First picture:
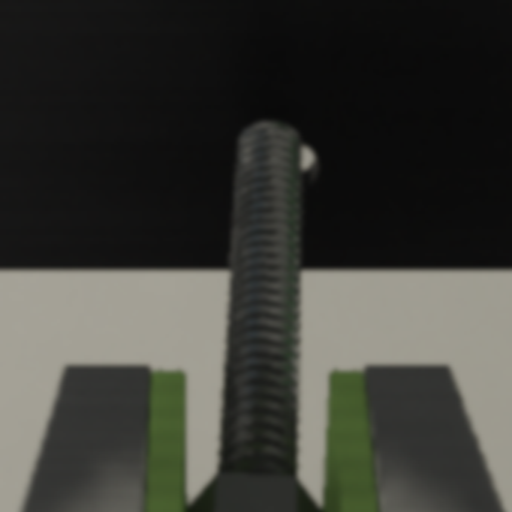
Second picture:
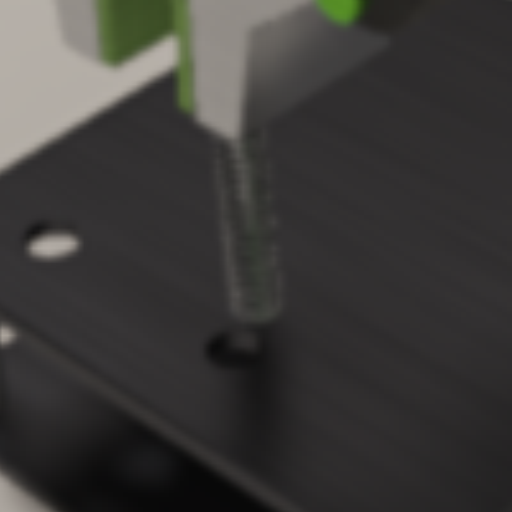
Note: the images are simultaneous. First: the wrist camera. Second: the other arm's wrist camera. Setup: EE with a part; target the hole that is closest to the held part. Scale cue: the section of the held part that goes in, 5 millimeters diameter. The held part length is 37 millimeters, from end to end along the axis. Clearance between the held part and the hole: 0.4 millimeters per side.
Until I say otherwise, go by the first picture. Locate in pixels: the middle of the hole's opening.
(280,169)

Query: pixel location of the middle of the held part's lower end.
(270,144)

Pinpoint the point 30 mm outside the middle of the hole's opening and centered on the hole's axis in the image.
(298,490)

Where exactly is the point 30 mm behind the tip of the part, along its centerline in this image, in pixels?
(257,470)

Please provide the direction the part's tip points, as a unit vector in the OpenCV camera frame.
[0.06, -0.48, 0.87]

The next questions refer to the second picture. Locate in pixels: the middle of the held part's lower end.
(256,309)

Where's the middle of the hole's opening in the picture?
(234,349)

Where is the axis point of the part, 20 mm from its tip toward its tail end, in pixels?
(239,140)

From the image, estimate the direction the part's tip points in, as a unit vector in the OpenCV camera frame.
[0.04, 0.80, 0.60]

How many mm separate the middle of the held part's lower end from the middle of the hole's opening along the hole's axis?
2.0 mm

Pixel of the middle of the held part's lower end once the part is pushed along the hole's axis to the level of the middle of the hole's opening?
(256,324)

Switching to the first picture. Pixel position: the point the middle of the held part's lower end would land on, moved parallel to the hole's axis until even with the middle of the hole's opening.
(269,128)

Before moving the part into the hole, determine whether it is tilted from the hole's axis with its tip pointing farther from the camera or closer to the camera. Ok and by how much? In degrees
0°

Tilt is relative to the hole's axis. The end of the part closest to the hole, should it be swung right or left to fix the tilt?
It should be swung left.

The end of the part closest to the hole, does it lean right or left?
It leans right.

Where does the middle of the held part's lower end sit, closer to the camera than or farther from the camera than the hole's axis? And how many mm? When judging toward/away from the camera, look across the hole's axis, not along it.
closer, 4.2 mm

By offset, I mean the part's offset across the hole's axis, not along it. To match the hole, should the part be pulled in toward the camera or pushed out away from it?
Pushed out
